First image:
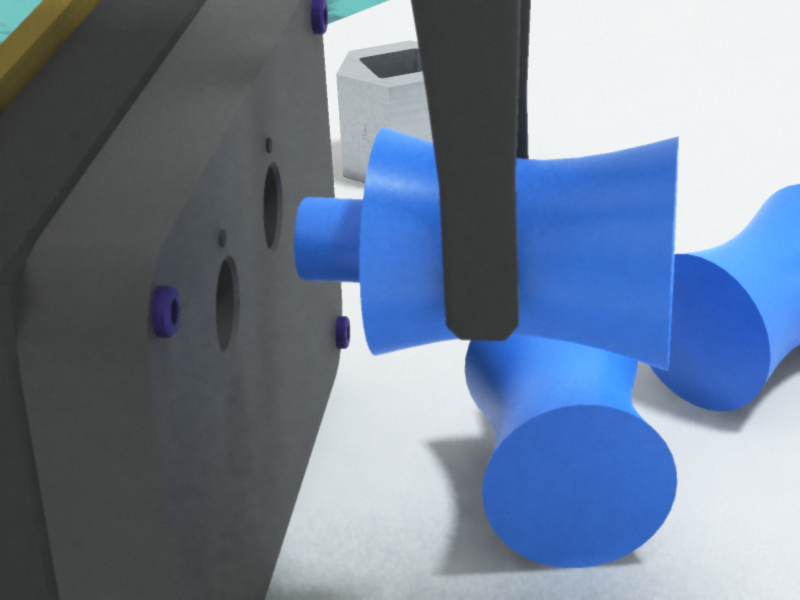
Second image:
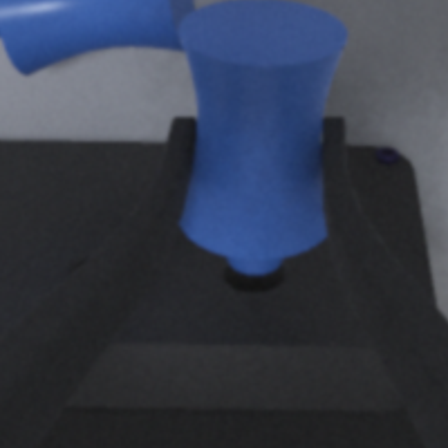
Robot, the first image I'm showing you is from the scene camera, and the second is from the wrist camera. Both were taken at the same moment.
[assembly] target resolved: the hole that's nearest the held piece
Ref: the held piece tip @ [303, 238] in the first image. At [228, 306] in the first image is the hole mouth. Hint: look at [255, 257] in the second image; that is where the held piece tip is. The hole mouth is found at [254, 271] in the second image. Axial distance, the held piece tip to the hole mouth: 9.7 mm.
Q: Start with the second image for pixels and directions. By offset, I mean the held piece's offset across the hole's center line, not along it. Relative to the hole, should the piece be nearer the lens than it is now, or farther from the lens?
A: Farther
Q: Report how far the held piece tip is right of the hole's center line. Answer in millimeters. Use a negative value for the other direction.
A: 0.1
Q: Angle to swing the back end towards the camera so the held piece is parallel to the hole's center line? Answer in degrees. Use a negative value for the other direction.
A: 0.6
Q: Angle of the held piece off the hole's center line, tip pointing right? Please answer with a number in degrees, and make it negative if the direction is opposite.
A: -2.1
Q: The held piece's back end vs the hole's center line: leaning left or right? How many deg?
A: right, 2.1 deg
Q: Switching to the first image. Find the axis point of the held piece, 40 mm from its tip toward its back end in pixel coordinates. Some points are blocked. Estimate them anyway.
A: [662, 253]
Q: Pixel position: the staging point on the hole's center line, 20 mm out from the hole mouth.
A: [398, 309]
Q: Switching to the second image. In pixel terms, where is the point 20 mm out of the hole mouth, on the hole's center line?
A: [254, 174]
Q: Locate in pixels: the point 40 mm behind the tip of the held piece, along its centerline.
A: [263, 36]
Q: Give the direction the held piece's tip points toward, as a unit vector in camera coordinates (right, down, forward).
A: [-0.05, 0.93, 0.36]
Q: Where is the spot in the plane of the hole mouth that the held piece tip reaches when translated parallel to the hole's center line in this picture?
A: [255, 305]
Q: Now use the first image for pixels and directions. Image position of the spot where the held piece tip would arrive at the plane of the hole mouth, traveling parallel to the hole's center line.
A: [219, 237]
